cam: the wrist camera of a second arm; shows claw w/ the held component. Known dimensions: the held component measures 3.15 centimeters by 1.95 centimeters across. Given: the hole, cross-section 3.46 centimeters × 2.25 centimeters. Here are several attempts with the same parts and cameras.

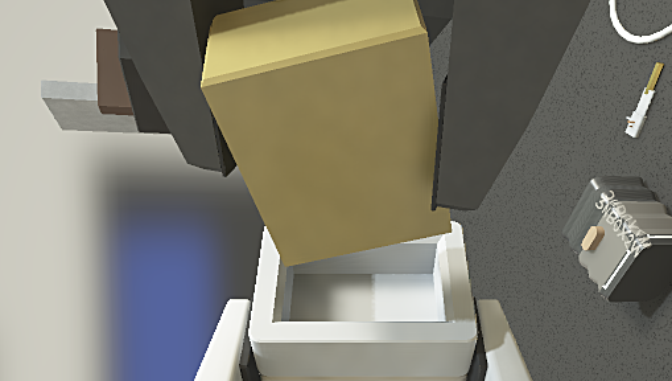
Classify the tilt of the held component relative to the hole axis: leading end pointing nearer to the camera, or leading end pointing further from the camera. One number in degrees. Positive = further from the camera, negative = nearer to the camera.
1

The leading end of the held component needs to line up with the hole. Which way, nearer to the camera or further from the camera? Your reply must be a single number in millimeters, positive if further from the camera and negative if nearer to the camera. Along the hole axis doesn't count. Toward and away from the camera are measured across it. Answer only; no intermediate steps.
0.5

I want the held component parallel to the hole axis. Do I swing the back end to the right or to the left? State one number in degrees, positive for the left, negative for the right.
-12

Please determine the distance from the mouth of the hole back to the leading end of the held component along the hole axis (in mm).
18.3 mm

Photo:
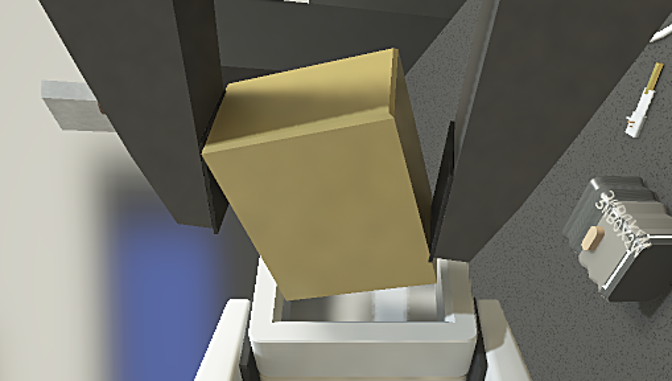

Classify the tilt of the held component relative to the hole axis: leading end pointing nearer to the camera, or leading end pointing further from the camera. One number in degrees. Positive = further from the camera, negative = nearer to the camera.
-1

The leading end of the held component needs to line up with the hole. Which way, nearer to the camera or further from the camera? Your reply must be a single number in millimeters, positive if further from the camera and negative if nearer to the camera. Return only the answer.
0.2

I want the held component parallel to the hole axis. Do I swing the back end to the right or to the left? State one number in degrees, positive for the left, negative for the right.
-15

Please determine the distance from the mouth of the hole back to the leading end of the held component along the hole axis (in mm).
5.7 mm

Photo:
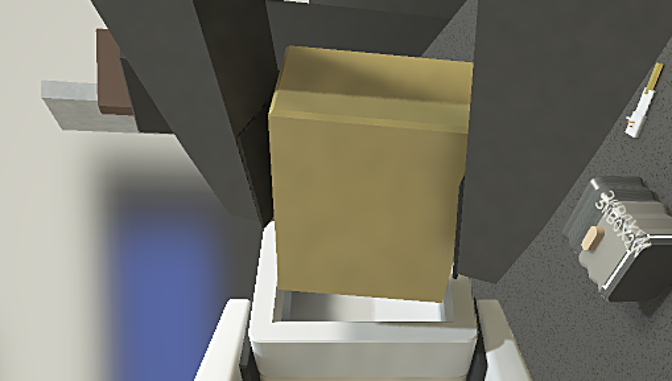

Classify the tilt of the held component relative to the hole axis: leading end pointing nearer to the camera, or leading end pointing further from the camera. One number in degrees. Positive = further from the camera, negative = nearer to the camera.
-1

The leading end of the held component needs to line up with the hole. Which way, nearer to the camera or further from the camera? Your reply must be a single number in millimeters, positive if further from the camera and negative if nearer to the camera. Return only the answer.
4.2

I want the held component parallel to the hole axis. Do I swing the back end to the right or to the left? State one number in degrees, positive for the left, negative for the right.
4

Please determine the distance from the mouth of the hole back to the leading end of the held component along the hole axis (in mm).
9.1 mm

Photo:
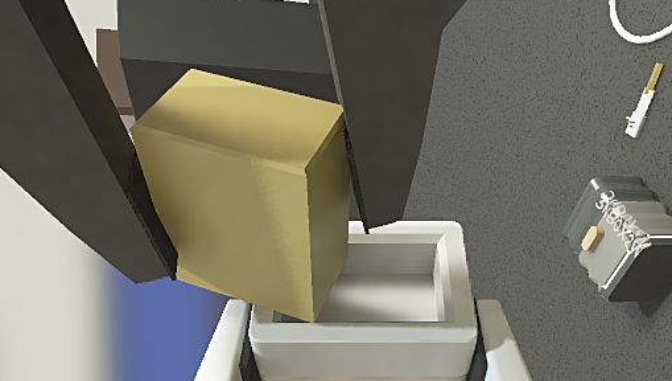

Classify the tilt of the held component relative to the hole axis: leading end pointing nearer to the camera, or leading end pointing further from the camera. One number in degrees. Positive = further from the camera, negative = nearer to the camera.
0

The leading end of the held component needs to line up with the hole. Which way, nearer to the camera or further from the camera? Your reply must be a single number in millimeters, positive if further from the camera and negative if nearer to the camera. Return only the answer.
-3.5

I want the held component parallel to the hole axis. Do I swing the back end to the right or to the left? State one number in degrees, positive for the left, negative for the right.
2

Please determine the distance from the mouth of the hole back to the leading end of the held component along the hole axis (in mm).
0.8 mm

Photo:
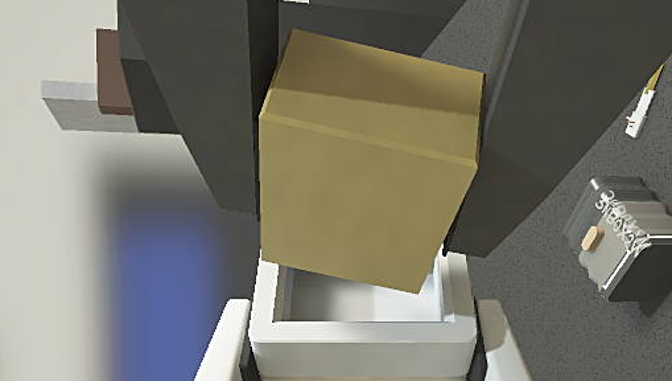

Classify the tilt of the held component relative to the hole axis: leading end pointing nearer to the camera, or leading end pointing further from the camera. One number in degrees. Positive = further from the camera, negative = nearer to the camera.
11

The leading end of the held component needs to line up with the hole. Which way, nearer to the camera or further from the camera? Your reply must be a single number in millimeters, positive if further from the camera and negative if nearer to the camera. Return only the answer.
-0.3

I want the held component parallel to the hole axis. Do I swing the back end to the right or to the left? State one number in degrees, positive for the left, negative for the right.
8

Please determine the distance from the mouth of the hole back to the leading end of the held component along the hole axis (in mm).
11.1 mm

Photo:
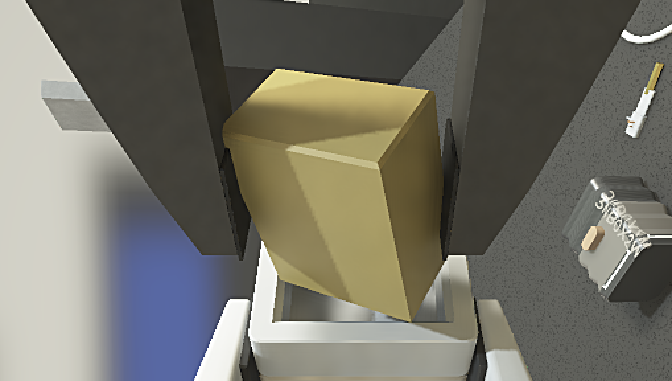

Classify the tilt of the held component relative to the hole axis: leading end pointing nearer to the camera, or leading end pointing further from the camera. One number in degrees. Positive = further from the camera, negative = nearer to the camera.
1

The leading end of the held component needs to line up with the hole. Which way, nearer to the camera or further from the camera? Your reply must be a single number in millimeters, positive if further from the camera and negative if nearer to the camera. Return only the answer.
0.9

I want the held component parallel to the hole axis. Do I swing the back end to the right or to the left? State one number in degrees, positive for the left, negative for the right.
-10

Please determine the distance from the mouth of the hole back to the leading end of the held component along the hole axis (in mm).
3.6 mm

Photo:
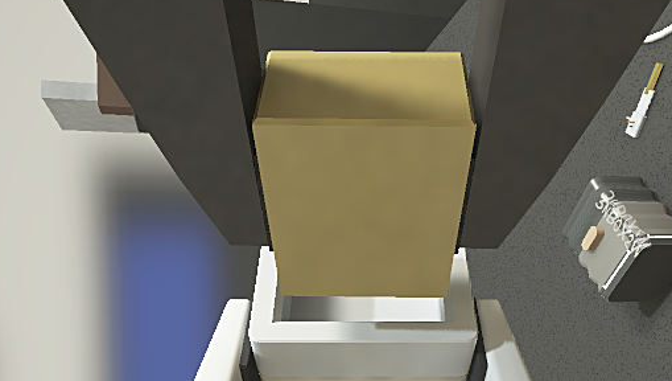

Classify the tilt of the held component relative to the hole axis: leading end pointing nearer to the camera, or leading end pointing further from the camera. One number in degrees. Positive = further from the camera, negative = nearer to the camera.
0

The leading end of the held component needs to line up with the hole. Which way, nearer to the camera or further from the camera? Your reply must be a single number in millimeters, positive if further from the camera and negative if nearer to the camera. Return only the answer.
4.8

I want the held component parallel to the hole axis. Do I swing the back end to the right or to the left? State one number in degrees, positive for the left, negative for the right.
0

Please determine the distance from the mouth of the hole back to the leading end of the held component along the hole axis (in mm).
9.9 mm

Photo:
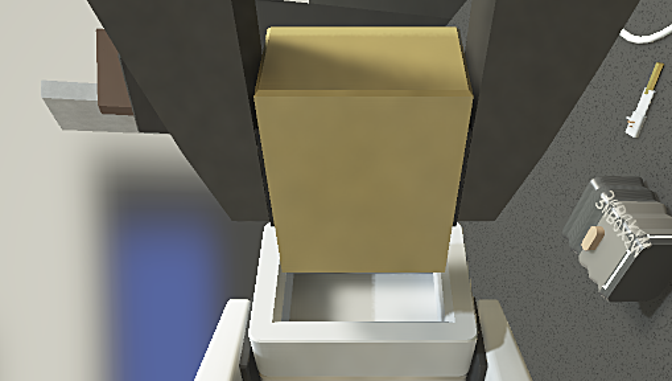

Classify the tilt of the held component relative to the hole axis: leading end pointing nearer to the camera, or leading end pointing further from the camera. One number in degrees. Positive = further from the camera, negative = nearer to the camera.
0

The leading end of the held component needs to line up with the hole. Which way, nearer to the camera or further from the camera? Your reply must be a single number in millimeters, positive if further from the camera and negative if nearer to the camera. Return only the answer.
0.0

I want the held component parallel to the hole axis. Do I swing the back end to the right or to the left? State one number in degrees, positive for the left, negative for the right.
0

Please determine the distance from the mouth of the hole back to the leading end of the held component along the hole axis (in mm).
11.5 mm
